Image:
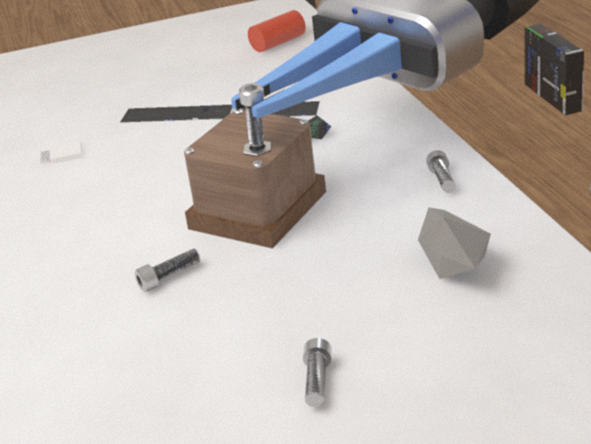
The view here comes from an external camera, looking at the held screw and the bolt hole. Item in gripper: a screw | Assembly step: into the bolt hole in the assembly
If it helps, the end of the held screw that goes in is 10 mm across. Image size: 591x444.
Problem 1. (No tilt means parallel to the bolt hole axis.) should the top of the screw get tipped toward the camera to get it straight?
no

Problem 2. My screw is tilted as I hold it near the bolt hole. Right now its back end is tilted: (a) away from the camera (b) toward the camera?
b

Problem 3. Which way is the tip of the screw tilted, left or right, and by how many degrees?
Left, 2 degrees

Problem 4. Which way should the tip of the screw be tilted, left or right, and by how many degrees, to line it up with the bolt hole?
Right, 2 degrees

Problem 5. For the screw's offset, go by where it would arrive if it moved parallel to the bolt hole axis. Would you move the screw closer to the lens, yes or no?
Yes

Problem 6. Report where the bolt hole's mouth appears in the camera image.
[257, 147]

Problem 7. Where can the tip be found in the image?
[256, 142]

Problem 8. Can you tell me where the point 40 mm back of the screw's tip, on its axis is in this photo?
[250, 88]

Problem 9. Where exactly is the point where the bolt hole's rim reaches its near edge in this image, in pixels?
[257, 150]

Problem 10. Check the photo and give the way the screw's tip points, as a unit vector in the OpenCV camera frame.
[0.04, 0.86, 0.50]

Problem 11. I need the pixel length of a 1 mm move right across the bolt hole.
1.5

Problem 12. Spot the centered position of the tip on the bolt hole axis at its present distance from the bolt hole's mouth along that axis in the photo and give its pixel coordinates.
[256, 144]

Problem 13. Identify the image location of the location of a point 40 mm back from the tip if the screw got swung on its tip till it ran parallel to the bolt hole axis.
[248, 87]

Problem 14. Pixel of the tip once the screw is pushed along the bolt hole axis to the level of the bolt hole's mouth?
[257, 145]
